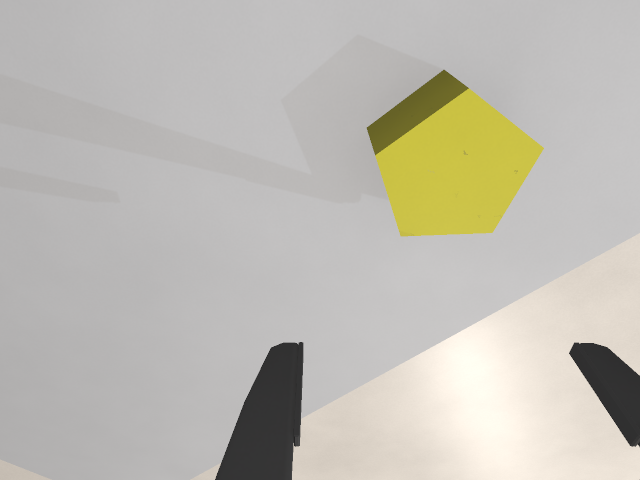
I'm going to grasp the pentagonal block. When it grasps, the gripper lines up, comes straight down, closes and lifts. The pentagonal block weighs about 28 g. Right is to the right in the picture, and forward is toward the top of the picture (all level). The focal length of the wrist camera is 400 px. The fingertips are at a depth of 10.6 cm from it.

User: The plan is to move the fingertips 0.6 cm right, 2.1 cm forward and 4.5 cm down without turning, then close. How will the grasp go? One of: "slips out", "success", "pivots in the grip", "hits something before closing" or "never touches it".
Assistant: success

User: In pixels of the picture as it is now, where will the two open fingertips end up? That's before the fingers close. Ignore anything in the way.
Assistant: (325, 197) and (540, 197)
